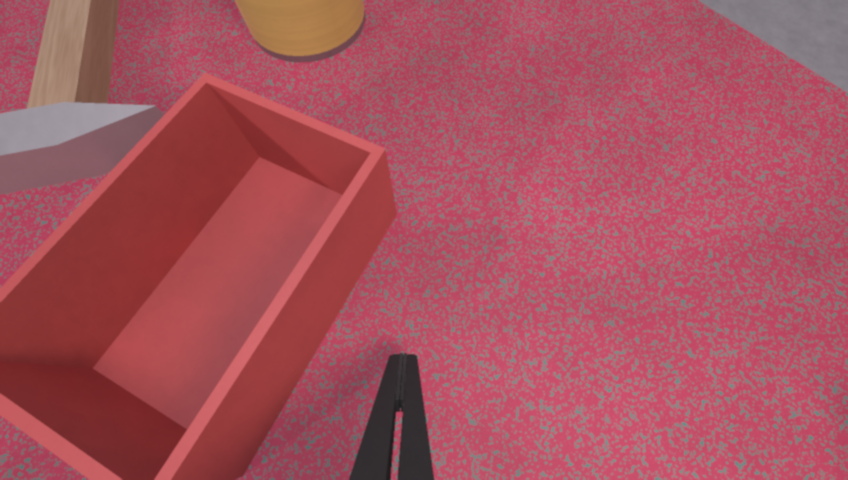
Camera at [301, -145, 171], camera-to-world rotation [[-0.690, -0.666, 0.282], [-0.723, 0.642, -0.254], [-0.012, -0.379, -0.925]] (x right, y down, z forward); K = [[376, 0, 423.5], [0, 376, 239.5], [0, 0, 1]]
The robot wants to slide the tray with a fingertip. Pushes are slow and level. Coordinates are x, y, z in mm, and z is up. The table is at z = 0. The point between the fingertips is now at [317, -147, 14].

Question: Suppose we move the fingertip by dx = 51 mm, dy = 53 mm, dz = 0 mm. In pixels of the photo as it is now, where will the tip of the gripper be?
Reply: [222, 357]

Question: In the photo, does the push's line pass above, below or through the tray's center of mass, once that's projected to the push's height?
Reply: Below it

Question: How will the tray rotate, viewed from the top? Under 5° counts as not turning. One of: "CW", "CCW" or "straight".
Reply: CW
